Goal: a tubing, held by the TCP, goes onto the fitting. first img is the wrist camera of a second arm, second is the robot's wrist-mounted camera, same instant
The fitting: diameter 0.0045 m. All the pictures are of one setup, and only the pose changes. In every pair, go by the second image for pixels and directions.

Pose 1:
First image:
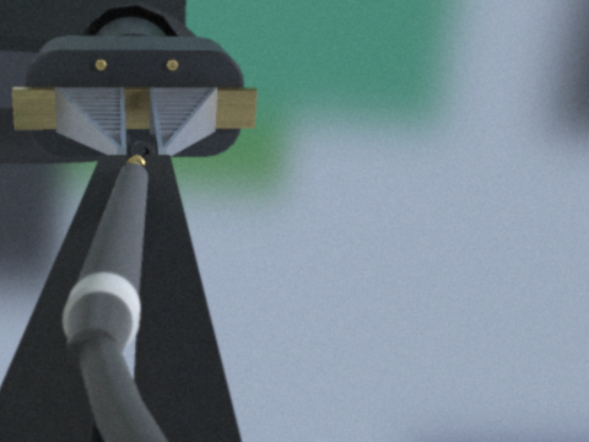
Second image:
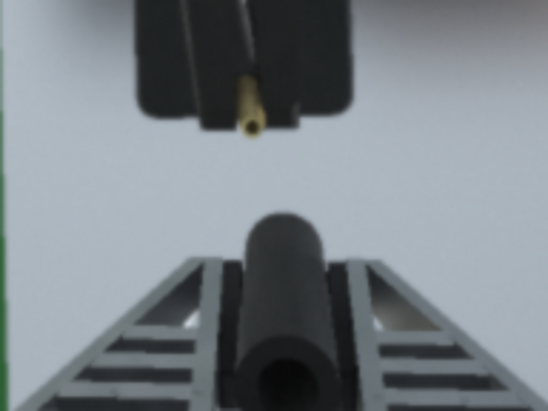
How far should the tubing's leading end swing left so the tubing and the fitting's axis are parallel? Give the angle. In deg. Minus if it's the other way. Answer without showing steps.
3
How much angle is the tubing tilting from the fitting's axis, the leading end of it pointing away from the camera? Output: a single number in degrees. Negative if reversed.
6
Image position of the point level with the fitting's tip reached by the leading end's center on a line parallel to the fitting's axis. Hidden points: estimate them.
[253, 88]

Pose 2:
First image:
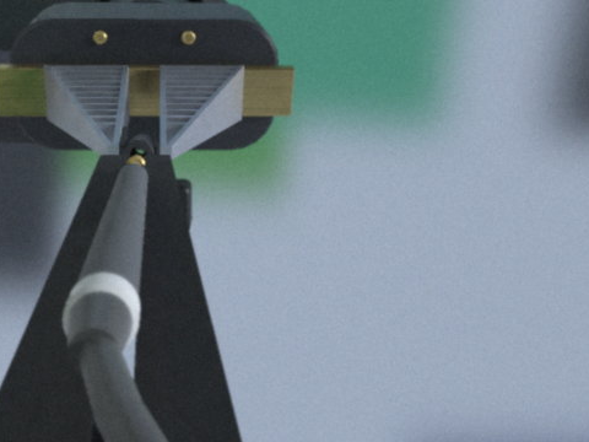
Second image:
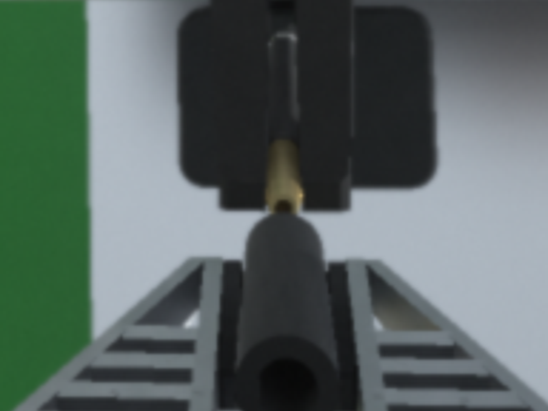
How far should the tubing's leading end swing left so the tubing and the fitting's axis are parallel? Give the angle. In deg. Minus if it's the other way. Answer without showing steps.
0
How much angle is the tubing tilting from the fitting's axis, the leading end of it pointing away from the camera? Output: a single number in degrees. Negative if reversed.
3
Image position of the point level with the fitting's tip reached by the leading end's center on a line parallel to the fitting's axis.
[283, 208]

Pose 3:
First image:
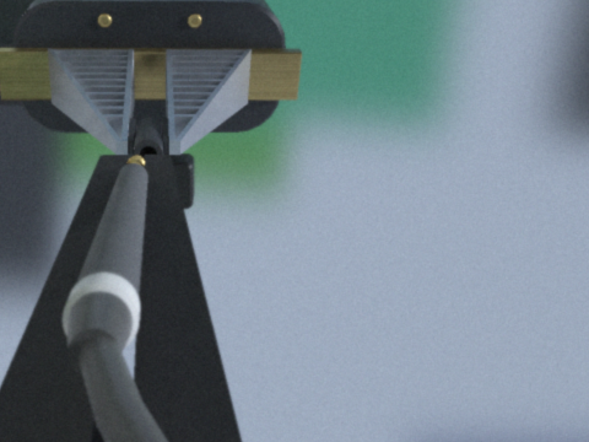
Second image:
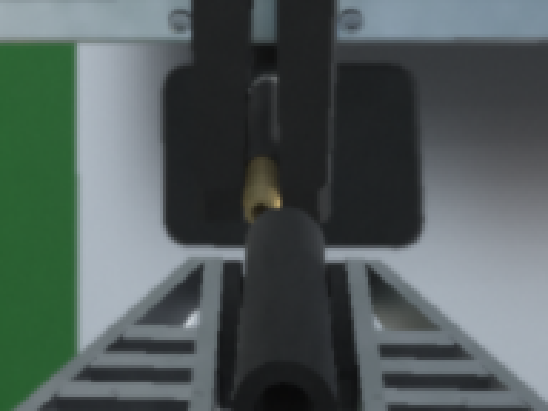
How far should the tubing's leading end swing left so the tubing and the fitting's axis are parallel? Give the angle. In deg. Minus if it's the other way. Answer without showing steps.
0
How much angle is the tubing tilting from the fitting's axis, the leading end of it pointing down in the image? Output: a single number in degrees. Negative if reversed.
-6
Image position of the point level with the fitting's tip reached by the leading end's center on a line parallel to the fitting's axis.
[284, 213]

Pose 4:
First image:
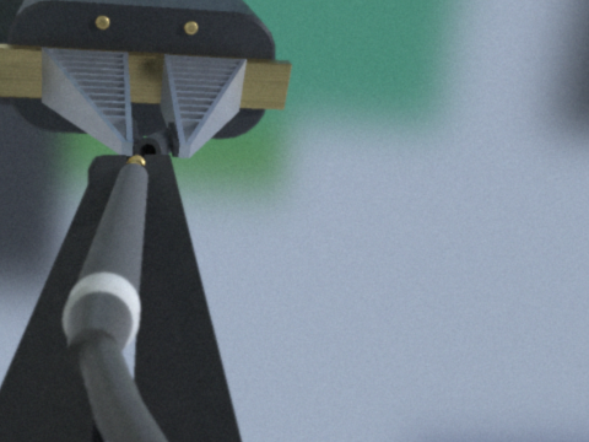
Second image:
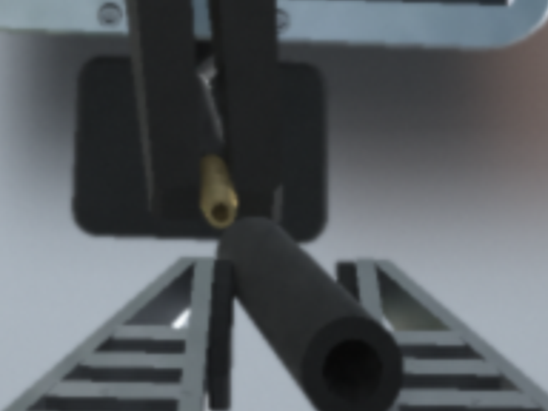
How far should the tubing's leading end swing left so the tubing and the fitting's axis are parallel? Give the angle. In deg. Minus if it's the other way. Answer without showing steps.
-7
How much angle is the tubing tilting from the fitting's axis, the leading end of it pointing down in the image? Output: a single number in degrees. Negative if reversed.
2
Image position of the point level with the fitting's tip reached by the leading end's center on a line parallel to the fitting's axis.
[241, 216]

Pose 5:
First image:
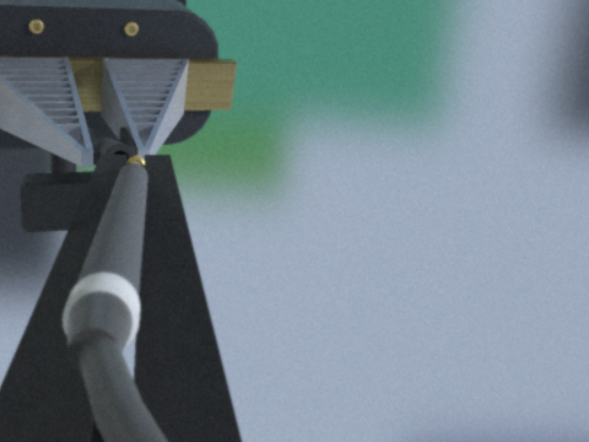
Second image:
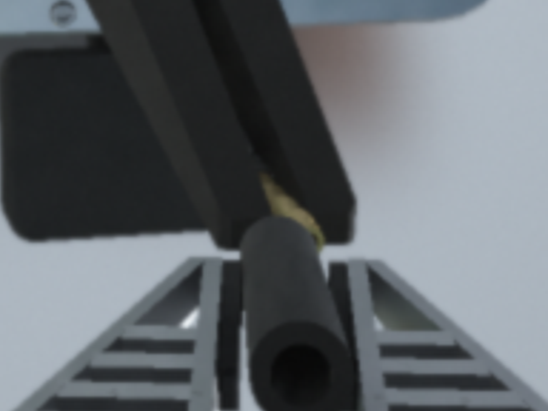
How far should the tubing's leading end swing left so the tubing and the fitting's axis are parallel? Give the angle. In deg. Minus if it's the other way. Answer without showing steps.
12
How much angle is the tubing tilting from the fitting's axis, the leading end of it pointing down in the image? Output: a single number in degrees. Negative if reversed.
3
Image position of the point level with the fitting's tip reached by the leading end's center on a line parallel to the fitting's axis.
[270, 246]

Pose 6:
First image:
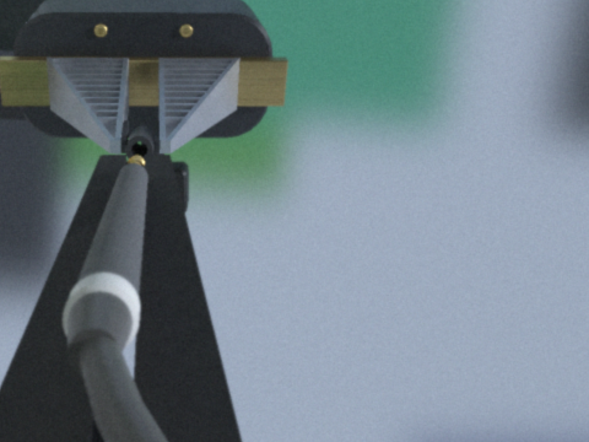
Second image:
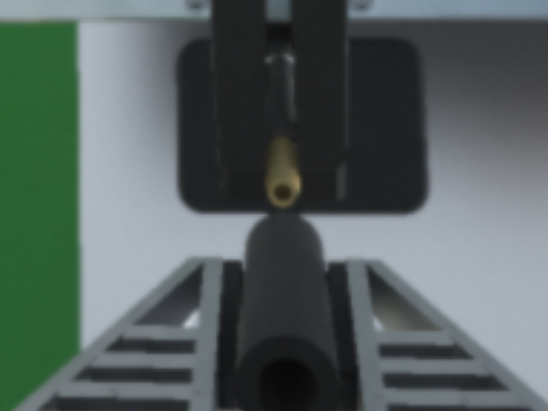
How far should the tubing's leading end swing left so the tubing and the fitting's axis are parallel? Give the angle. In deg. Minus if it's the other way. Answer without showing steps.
0
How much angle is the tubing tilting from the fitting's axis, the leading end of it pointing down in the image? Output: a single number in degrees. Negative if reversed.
0
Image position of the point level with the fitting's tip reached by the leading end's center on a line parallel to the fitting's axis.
[282, 192]
